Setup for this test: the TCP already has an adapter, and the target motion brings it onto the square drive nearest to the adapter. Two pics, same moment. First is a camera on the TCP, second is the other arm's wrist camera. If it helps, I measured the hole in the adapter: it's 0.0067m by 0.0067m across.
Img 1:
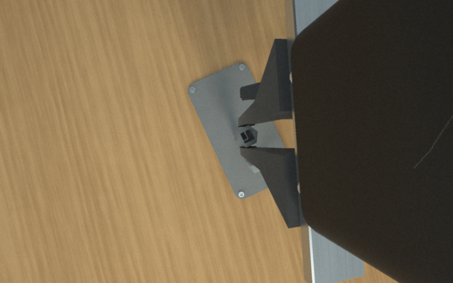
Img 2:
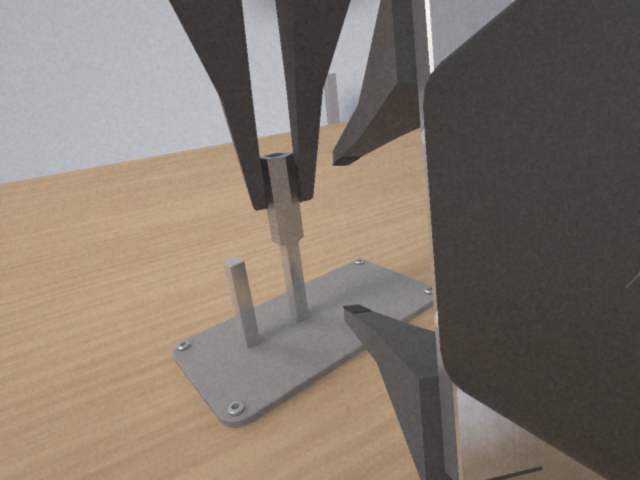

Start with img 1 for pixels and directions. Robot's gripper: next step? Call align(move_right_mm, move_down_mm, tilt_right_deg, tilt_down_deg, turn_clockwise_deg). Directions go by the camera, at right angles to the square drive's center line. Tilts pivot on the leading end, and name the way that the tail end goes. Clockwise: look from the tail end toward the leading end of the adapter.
align(0.0, 0.0, 0, 0, 0)
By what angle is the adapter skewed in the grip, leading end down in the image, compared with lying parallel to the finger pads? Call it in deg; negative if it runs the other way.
0
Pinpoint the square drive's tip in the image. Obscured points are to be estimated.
[242, 136]
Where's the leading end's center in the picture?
[242, 136]
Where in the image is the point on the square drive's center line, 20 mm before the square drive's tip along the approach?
[245, 136]
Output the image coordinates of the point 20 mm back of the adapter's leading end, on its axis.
[245, 136]
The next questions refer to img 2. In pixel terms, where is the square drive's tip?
[288, 239]
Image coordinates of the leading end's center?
[288, 239]
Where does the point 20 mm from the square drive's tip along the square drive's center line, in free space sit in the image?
[281, 193]
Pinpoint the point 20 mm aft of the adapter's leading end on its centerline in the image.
[281, 193]
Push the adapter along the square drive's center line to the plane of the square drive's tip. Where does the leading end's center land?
[288, 239]
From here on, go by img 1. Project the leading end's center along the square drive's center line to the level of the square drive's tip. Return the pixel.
[242, 136]
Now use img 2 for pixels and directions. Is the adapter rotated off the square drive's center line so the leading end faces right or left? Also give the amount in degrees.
0°
